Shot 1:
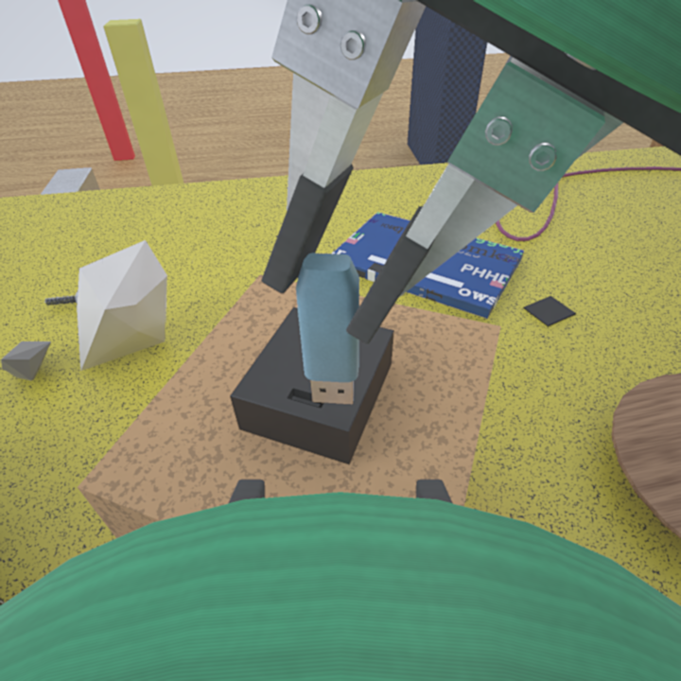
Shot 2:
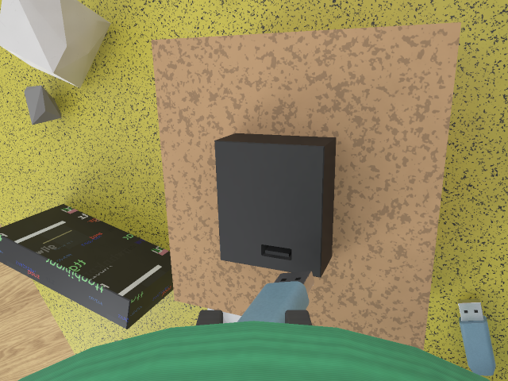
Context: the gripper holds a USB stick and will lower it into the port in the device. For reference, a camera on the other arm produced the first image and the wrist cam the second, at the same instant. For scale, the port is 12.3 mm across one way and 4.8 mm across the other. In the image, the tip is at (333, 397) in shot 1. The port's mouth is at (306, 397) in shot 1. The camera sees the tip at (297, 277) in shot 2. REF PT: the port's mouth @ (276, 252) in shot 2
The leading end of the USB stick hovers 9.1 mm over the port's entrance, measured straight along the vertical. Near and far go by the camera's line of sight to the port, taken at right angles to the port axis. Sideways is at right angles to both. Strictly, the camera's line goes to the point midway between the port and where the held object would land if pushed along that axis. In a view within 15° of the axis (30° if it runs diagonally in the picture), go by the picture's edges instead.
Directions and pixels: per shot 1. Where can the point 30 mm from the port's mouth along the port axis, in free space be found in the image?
(299, 329)
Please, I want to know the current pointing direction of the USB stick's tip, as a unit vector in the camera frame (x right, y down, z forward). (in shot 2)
[0.39, -0.27, 0.88]
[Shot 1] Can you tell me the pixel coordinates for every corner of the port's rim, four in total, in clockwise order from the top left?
(292, 387), (327, 397), (321, 408), (286, 398)
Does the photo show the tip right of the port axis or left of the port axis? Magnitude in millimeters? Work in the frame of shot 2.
11.5 mm right
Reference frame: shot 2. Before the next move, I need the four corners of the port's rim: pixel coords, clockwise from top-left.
(261, 244), (291, 248), (291, 260), (261, 255)
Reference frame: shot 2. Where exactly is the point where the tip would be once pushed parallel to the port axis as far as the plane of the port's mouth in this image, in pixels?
(304, 266)
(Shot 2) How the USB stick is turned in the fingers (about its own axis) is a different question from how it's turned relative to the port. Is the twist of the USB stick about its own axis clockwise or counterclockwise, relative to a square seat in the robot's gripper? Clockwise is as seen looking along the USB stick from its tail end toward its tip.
counterclockwise
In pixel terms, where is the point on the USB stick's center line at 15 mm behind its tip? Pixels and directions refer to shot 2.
(283, 299)
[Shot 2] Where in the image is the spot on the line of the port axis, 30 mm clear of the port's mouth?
(243, 291)
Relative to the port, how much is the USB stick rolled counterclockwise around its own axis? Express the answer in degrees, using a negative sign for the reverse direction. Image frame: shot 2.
15
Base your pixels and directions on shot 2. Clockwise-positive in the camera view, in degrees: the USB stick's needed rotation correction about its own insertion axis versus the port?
15°
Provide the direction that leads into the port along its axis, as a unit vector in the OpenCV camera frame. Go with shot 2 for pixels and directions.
[0.39, -0.27, 0.88]
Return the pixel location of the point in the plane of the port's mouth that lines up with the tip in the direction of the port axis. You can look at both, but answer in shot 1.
(334, 416)
